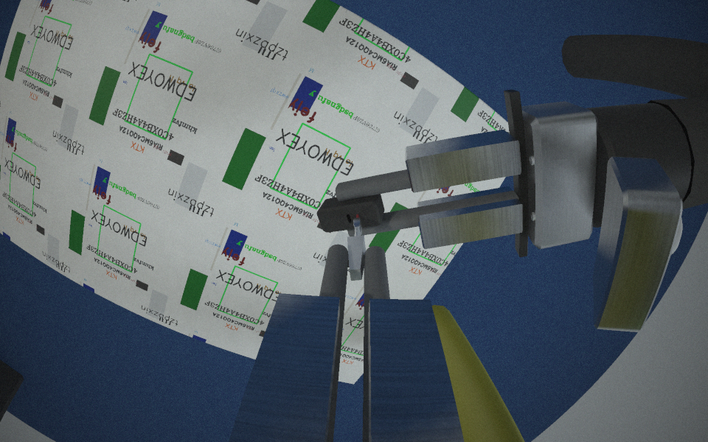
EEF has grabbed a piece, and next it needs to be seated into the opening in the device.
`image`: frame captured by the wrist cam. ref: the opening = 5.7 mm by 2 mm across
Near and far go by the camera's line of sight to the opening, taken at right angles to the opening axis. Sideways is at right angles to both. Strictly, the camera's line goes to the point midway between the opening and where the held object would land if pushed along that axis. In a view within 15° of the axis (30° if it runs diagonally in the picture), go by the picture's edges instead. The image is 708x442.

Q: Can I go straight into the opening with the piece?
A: Not yet. Tilt the piece's rear end 8° to the left and 9° away from the viewer, pivoting on its tip. Twist it 8° anticlockwise, as seen from its rear end. Shift the piece 4.6 mm to the left and 3.2 mm away from the viewer. Then guide it straight in.
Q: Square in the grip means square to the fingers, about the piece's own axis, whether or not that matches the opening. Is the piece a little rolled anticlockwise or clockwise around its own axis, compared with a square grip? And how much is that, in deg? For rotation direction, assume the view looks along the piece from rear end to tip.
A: Hard to tell from this view: probably between 14° clockwise and 19° anticlockwise. I'd look again from closer, or from another side.
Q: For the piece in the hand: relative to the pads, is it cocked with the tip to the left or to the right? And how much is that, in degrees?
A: 0°
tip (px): (358, 217)
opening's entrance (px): (349, 218)
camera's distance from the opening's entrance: 18.2 cm
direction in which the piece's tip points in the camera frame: [0.03, -0.41, 0.91]
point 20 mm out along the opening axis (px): (340, 237)
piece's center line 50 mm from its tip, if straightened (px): (335, 272)
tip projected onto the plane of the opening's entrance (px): (358, 217)
